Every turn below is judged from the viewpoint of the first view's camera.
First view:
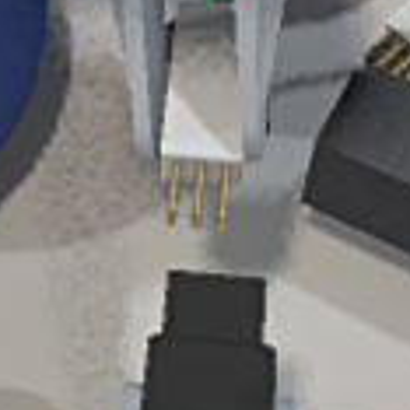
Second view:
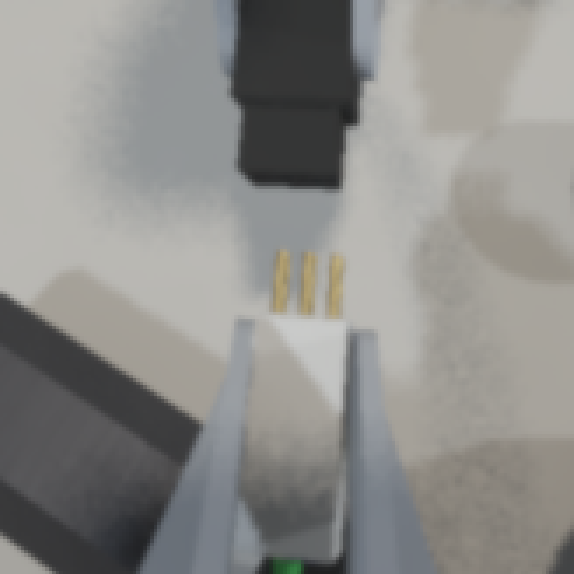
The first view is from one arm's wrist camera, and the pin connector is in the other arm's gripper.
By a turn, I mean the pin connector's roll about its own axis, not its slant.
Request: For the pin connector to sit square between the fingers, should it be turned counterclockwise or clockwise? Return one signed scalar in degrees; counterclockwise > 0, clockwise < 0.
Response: 11
